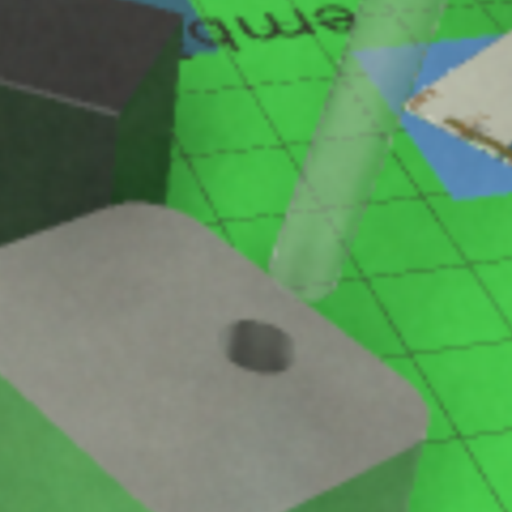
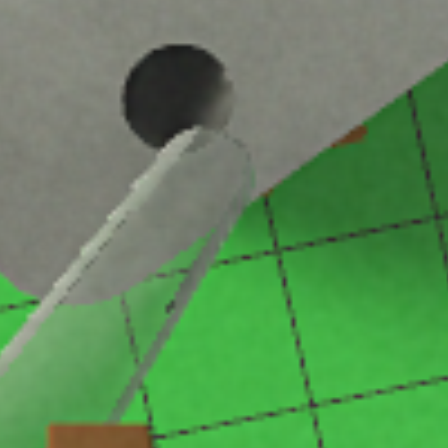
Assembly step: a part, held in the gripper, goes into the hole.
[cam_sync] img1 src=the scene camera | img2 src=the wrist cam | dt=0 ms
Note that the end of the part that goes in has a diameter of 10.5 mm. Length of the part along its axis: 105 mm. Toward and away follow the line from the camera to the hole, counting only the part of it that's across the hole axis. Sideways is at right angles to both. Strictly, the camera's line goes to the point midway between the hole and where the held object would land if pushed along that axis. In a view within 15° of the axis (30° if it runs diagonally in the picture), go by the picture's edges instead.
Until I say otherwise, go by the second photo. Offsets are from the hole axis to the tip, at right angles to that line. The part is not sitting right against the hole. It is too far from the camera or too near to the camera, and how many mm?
Too far from the camera, by 5 mm.
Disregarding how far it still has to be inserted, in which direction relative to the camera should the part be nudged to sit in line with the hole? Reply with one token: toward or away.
toward
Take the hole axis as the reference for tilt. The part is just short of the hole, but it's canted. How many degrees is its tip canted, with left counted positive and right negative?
-17°
